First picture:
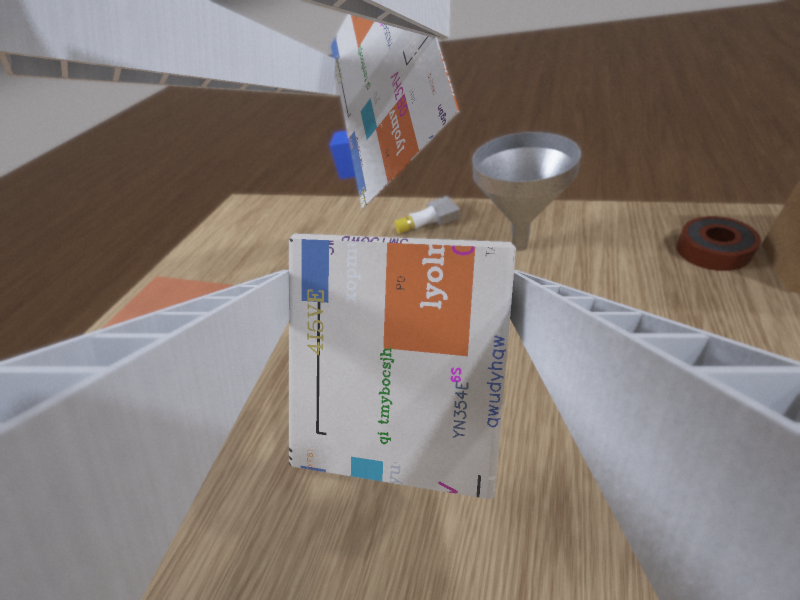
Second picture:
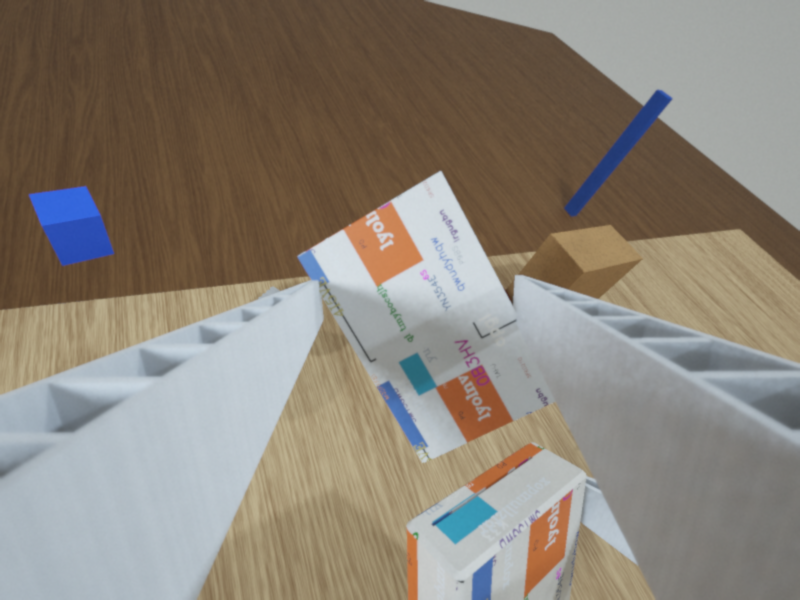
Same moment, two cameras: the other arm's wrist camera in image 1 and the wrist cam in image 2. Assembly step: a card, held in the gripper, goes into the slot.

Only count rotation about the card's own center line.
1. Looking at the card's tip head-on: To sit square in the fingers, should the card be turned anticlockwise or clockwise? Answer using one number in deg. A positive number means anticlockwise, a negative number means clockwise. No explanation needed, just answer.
-2.0

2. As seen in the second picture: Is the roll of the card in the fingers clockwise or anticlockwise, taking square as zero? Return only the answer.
clockwise

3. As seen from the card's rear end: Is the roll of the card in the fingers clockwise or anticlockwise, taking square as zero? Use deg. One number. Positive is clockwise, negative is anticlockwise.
2.0

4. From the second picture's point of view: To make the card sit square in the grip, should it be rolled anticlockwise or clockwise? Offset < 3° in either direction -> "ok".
ok

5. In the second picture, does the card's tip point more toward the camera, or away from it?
away
